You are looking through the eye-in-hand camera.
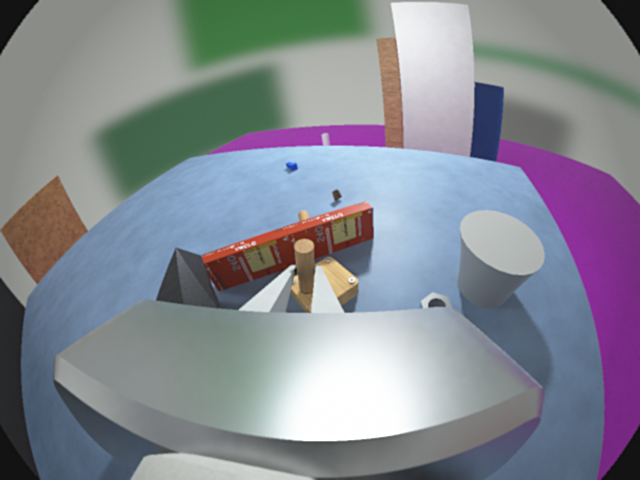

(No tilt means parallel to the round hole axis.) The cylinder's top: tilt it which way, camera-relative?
Away from the camera.

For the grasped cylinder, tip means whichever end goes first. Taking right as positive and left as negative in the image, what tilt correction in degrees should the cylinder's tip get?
7.2°
